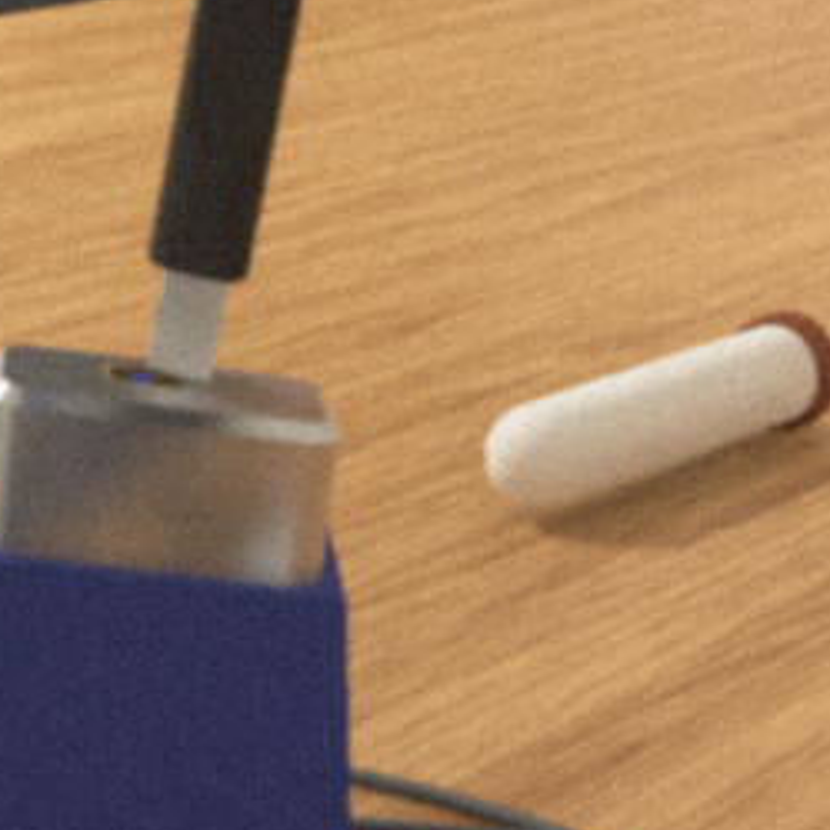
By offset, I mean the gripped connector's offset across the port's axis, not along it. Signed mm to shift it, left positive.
3.9 mm
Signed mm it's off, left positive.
-3.9 mm
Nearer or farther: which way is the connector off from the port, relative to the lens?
Farther
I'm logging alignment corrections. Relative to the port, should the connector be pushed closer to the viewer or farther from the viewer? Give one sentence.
It should be pushed closer to the viewer.
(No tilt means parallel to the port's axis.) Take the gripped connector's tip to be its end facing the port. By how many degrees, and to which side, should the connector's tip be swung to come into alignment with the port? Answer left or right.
3.2 degrees, right
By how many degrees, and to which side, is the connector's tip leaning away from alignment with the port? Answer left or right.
3.2 degrees, left
